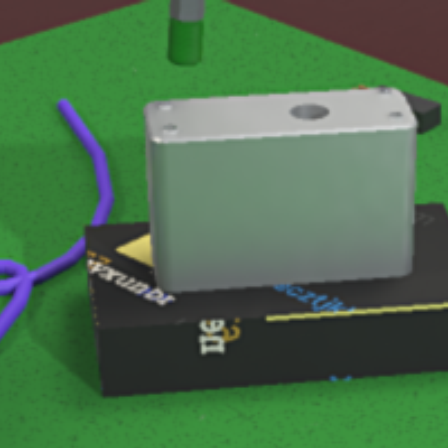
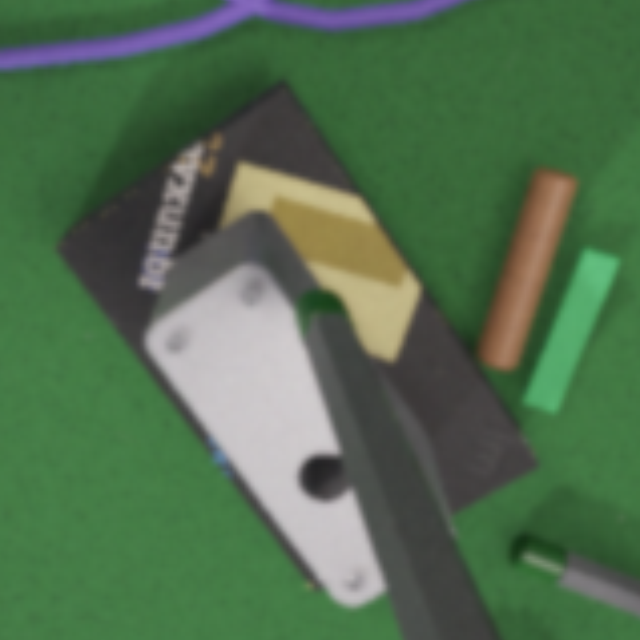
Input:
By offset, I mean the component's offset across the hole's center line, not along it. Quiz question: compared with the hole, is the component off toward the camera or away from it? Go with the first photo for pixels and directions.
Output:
Away from it
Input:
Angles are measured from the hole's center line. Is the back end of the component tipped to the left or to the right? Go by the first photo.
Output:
right
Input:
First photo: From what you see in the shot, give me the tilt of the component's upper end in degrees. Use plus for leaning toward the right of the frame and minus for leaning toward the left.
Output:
5°
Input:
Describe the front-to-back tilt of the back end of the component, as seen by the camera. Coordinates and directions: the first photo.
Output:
Leaning away from the camera
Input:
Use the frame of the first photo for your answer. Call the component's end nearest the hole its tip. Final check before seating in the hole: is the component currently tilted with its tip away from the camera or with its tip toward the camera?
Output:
It is tilted with its tip 5° toward the camera.
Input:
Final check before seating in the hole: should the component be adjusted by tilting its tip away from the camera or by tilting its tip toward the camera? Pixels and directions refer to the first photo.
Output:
It should be adjusted by tilting its tip 5° away from the camera.
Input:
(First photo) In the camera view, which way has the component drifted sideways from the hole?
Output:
To the left
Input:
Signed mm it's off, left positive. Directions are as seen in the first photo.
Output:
33.6 mm
